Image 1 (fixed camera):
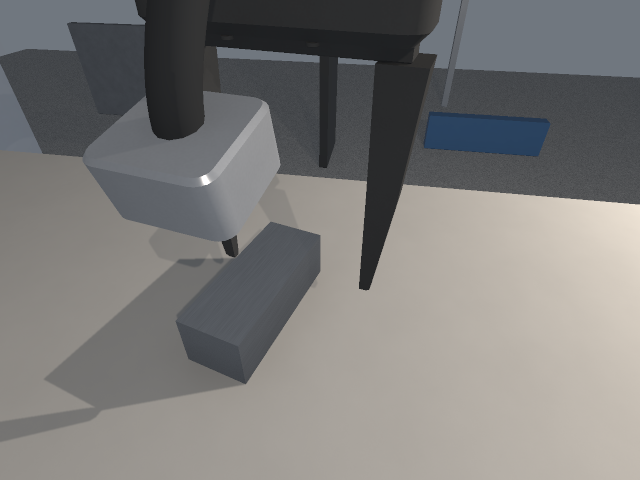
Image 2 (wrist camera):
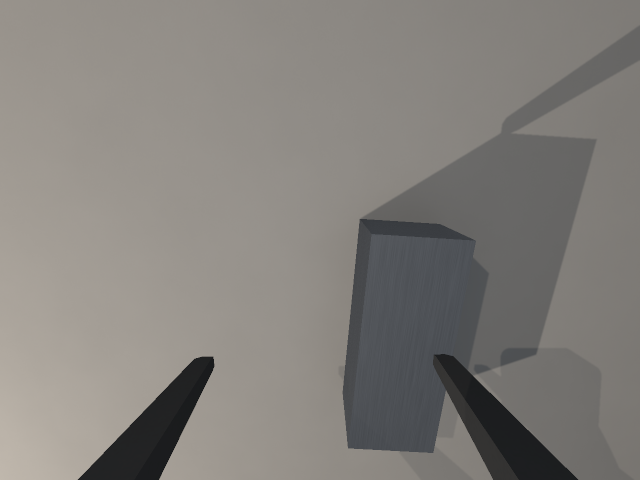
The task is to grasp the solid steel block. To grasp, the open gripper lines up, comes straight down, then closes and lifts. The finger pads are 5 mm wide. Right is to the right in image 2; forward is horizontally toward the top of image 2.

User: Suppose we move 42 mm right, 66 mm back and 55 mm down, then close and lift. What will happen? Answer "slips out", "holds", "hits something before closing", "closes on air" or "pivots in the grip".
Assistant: pivots in the grip

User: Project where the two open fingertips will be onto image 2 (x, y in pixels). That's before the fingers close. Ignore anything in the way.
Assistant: [326, 397] and [457, 396]

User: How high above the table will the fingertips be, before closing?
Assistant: 19 mm

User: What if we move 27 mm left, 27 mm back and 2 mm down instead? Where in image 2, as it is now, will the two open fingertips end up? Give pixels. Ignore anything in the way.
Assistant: [152, 417] and [354, 415]

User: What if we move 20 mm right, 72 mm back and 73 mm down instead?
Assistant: [293, 383] and [411, 382]

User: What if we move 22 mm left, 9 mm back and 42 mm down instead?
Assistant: [201, 322] and [355, 320]

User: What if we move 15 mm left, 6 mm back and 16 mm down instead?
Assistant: [192, 348] and [379, 346]

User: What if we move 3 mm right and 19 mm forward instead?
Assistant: [216, 313] and [446, 310]

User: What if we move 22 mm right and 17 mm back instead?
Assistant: [276, 400] and [488, 398]

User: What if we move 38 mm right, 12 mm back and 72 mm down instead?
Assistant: [320, 302] and [449, 301]

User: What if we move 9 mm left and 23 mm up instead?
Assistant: [152, 415] and [433, 413]
